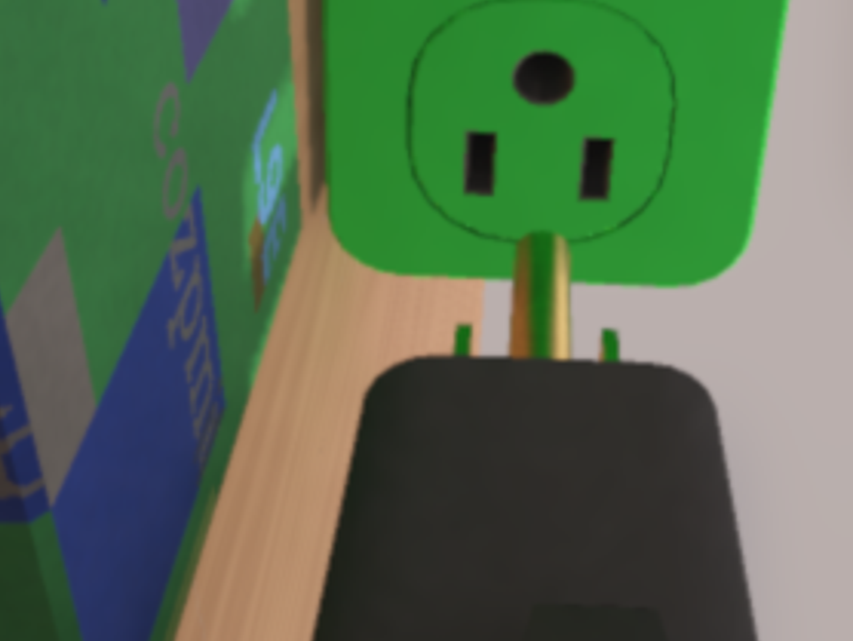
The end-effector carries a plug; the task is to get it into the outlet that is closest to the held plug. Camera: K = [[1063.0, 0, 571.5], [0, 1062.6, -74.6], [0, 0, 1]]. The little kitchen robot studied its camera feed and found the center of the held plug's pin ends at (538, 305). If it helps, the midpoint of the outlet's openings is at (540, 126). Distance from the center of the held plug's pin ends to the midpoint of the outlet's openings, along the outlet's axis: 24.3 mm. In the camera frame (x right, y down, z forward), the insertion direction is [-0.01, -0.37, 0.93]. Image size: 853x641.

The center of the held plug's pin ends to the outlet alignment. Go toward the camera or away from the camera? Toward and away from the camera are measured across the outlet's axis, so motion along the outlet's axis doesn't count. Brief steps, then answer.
Leading end at (538, 305), outlet at (540, 126)
Gap along the axis ≈ 24.3 mm
Pushed straight in, it lands at (541, 147)
Its miss has a component of 21.5 px away from the camera
Scale that way ≈ 7.94 px/mm
Offset = 21.5 / 7.94 = 2.7 mm
Answer: toward
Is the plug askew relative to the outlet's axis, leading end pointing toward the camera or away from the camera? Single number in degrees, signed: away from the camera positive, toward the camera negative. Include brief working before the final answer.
Leading end at (538, 305)
20 mm back along its center line: (534, 506)
If it were straight, that would be at (534, 506)
The difference has a component of 0.0 px toward the camera
At about 10.47 px/mm, that's 0.0 / 10.47 = 0.0 mm
Its tail end leans asin(0.0 / 20) = 0° that way
Answer: 0
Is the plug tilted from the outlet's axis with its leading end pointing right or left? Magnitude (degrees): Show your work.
Leading end at (538, 305)
20 mm back along its center line: (534, 506)
If it were straight, that would be at (534, 506)
The difference has a component of 0.0 px right
At about 14.39 px/mm, that's 0.0 / 14.39 = 0.0 mm
Its tail end leans asin(0.0 / 20) = 0° that way
Answer: 0°
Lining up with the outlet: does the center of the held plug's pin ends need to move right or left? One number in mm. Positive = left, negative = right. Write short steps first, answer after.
Leading end at (538, 305), outlet at (540, 126)
Gap along the axis ≈ 24.3 mm
Pushed straight in, it lands at (541, 147)
Its miss has a component of 1.8 px right
Scale that way ≈ 9.28 px/mm
Offset = 1.8 / 9.28 = 0.2 mm
Answer: 0.2
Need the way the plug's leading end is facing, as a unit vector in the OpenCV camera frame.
[-0.01, -0.37, 0.93]
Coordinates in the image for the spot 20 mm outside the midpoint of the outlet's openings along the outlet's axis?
(537, 247)
